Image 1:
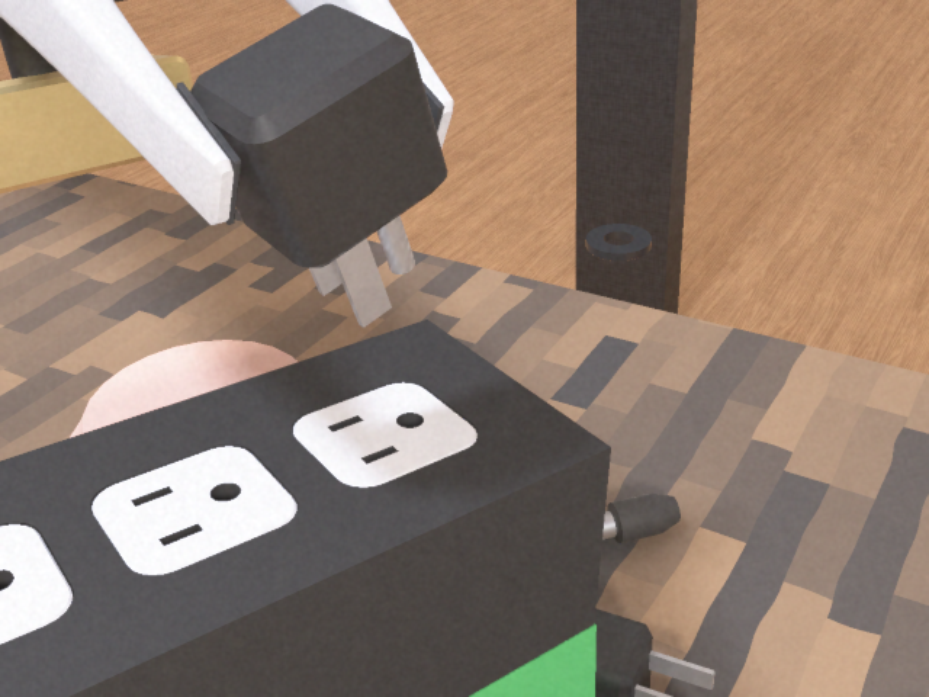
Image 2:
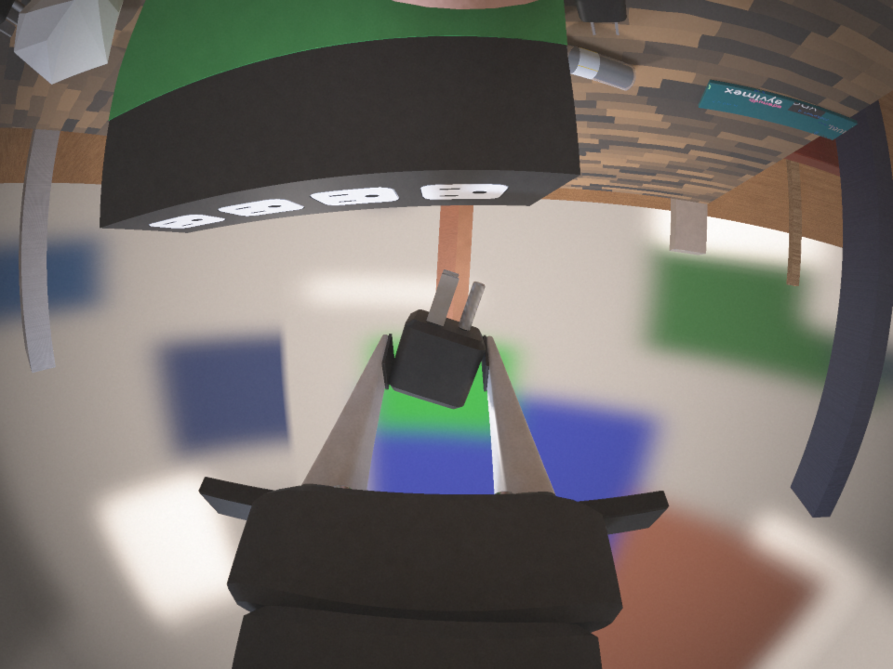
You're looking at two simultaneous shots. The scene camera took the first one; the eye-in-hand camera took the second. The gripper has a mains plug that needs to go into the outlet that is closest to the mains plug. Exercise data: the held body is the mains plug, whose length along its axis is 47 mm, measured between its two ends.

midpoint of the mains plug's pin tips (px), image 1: [378, 285]
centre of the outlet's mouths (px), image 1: [384, 430]
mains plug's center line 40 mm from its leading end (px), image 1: [308, 97]
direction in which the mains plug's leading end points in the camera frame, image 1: [0.20, 0.68, 0.71]
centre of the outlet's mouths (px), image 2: [463, 192]
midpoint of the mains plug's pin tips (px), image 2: [464, 277]
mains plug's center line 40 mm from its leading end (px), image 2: [431, 374]
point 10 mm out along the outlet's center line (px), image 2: [464, 219]
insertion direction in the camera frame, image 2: [-0.02, -0.98, -0.19]
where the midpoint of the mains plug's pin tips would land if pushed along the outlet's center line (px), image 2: [462, 192]
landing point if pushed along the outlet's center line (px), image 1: [383, 430]

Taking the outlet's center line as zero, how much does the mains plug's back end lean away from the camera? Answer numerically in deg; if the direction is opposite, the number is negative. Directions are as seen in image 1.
-15

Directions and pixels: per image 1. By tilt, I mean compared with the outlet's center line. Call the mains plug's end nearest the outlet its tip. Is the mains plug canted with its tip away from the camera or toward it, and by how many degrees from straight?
Tip away from the camera, 15°

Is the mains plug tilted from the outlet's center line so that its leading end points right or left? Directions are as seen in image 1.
right

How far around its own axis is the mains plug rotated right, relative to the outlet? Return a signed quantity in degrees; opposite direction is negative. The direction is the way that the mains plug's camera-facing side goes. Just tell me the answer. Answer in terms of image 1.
2
